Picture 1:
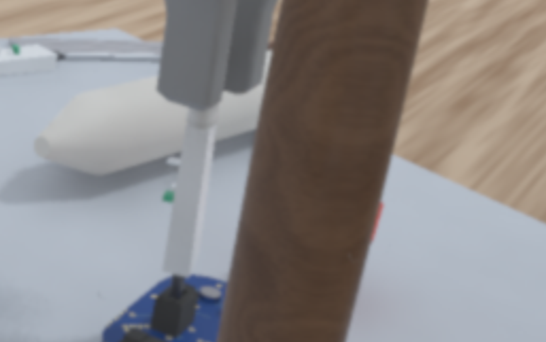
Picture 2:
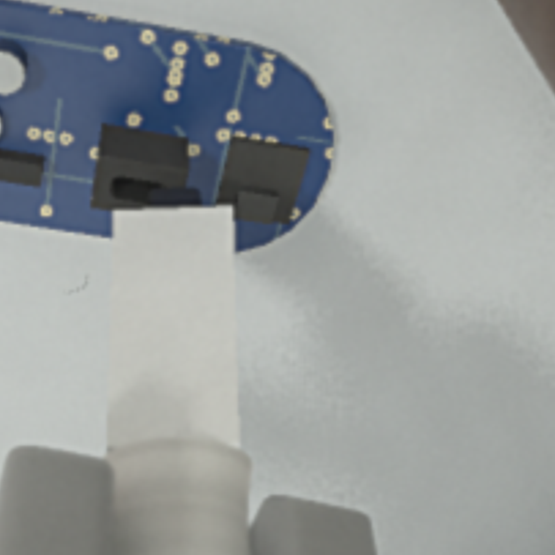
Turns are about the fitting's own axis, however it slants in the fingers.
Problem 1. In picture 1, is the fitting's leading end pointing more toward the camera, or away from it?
away

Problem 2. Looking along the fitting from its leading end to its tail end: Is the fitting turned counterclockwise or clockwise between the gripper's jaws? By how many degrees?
clockwise, 18°

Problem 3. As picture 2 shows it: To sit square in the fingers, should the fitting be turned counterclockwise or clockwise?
clockwise

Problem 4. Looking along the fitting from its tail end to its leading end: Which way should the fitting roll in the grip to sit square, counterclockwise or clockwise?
clockwise

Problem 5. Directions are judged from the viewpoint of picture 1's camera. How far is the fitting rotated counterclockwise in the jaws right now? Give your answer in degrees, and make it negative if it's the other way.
18
